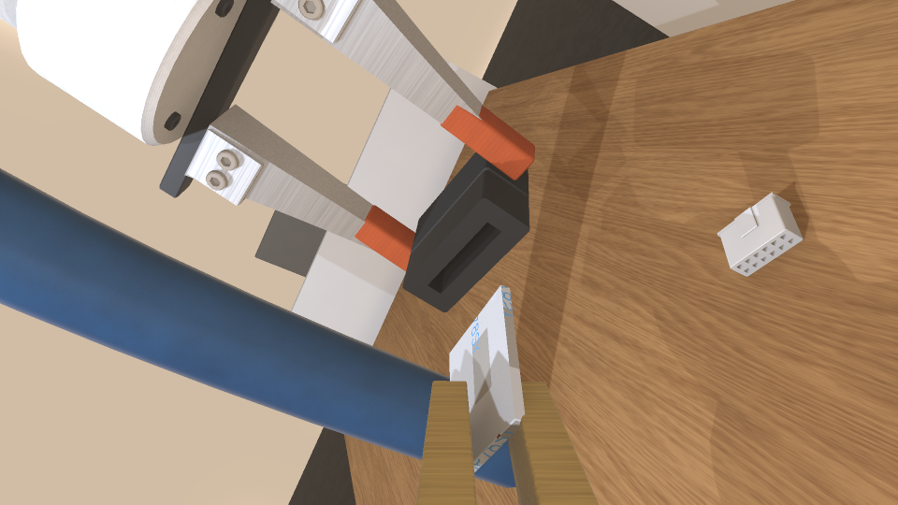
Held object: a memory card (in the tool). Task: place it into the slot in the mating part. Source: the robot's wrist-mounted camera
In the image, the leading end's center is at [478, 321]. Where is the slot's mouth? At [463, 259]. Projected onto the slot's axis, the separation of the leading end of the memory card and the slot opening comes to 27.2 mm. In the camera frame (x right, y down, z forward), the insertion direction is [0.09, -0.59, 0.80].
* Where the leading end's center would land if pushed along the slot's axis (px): [483, 247]
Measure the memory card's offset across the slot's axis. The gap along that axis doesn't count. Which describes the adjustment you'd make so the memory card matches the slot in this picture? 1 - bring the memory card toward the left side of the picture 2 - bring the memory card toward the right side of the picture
1
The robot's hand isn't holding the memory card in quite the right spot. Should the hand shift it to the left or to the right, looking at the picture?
It should shift it to the left.
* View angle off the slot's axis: 38°
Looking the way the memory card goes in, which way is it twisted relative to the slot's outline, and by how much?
Counterclockwise, 9°
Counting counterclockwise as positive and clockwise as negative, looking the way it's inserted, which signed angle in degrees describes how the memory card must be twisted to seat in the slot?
-9°
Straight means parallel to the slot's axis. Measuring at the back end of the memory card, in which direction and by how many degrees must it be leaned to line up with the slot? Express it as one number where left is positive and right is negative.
+6°
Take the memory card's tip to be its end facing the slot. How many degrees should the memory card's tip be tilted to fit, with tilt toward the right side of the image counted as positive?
6°
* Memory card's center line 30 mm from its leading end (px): [485, 445]
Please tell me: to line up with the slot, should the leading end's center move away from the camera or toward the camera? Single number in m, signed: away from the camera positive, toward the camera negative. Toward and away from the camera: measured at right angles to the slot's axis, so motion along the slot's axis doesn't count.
0.0044
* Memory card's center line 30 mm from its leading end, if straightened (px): [468, 438]
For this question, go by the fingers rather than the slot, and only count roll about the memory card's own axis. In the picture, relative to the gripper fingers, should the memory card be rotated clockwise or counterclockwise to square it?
It should be rotated counterclockwise.
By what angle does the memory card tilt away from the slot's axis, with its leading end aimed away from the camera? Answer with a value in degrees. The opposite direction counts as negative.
-4
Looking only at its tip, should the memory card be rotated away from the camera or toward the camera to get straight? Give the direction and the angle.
Away from the camera, 4°
